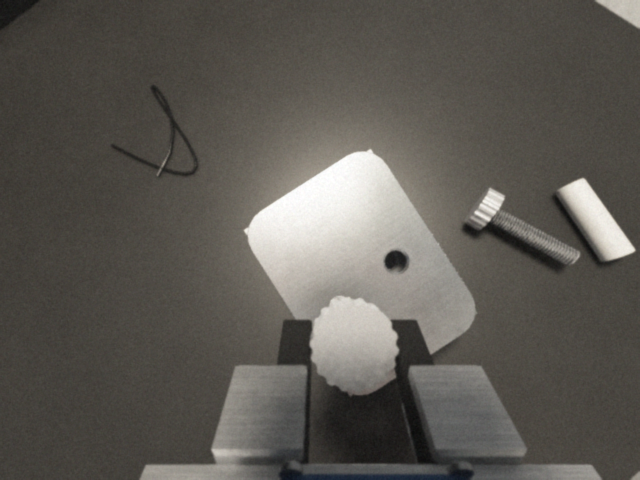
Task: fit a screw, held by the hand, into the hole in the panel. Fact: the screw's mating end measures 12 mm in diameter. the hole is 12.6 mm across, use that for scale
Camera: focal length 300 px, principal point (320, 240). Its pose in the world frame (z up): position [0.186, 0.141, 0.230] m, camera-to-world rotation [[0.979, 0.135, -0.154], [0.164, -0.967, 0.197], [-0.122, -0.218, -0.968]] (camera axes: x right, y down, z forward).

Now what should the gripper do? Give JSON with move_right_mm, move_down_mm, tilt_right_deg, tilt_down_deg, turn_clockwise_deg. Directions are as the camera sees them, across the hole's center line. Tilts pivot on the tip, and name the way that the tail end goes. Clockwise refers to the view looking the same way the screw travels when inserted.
{"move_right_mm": 31.5, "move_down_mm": -24.7, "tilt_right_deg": 0, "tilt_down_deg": 0, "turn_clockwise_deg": 0}
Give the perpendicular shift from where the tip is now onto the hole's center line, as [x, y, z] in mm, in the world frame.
[27.4, 29.2, 0.9]
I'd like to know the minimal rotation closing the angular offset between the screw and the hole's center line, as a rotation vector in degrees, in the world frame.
[0, 0, 0]
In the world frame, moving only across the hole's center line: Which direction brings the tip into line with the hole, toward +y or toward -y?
+y
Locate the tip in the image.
(340, 306)
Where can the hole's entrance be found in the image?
(396, 261)
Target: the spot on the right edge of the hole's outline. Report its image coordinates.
(407, 261)
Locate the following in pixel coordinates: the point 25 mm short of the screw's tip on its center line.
(343, 316)
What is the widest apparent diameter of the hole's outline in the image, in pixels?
23 px
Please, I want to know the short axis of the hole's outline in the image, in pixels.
22 px
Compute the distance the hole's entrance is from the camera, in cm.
17.3 cm
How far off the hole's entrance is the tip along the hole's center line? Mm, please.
Can't tell exactly from nearly end-on: roughly 0 to 9 mm. A side view would settle it.
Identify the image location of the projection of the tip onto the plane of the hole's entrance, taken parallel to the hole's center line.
(339, 306)
